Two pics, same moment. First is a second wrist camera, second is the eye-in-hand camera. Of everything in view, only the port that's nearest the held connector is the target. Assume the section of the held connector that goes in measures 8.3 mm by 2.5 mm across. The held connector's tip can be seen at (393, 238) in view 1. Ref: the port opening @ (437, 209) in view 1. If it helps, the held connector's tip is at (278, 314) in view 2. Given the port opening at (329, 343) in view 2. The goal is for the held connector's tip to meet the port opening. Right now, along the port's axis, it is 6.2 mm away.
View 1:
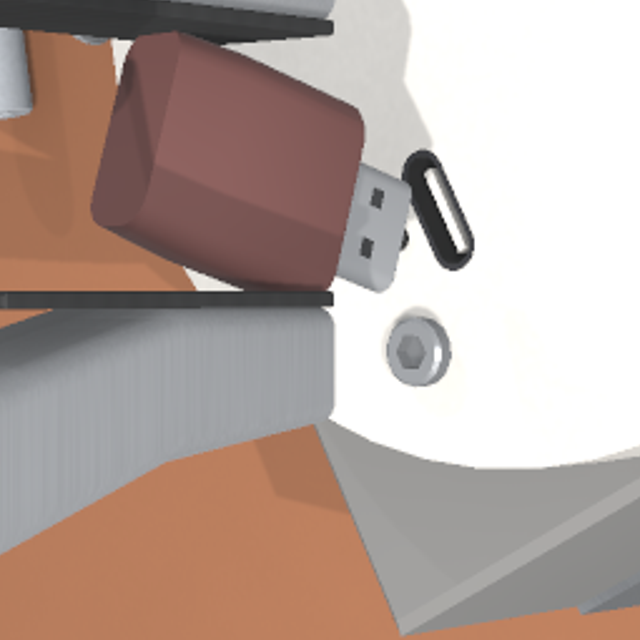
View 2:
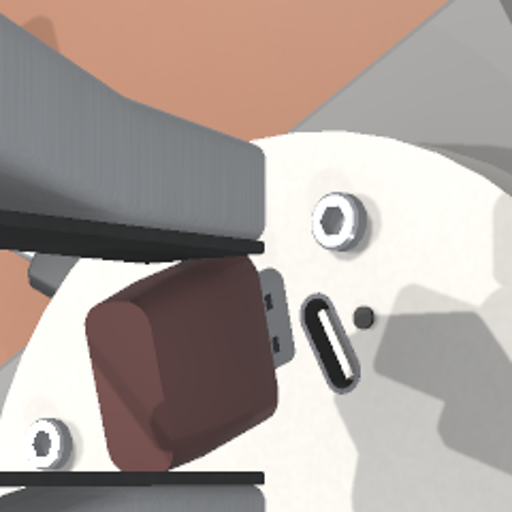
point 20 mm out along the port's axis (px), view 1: (254, 206)
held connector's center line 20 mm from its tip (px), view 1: (181, 146)
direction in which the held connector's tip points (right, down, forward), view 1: [0.75, 0.29, 0.59]
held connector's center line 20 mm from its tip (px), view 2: (156, 376)
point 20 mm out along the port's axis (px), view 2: (179, 330)
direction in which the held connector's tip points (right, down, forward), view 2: [0.53, -0.29, 0.80]
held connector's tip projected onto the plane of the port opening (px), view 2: (322, 319)
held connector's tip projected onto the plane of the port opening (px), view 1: (447, 238)

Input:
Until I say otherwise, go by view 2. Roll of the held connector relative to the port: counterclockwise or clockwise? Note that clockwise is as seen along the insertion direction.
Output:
clockwise

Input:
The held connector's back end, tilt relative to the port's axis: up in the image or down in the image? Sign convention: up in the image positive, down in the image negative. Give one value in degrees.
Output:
-16

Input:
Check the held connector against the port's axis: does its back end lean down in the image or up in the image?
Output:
down

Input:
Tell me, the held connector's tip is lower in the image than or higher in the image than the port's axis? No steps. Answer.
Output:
higher

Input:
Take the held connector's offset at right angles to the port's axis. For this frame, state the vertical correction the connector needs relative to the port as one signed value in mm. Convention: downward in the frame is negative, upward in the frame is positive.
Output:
-2 mm

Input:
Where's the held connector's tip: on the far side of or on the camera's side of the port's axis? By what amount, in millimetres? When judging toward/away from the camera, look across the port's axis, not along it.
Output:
far side, 1 mm

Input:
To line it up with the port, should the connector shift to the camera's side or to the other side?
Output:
the camera's side

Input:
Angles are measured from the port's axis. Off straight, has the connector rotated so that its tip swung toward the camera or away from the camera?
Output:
Away from the camera

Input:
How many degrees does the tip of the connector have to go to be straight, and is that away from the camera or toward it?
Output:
10°, toward the camera
